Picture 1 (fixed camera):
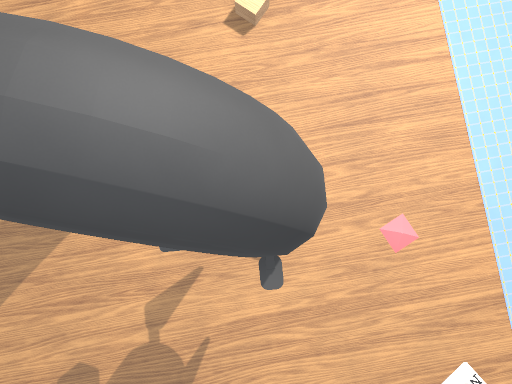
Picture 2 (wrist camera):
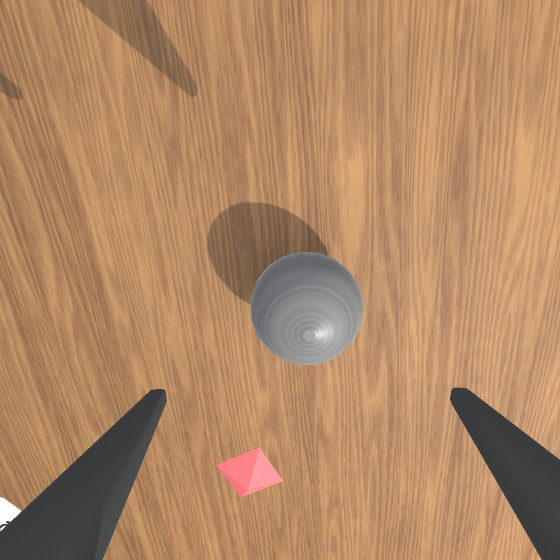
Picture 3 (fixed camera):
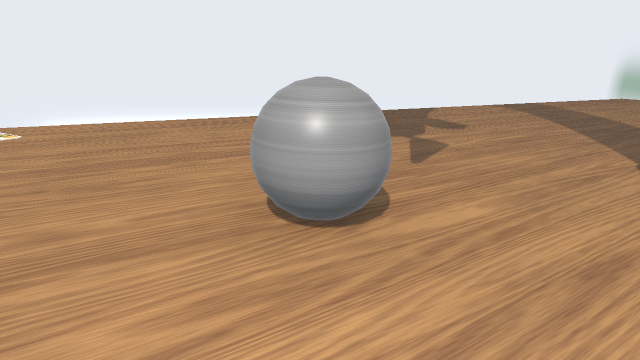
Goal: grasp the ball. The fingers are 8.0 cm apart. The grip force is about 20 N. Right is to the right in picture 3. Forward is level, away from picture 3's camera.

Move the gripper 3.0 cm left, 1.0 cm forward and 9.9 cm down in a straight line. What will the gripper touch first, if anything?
The ball
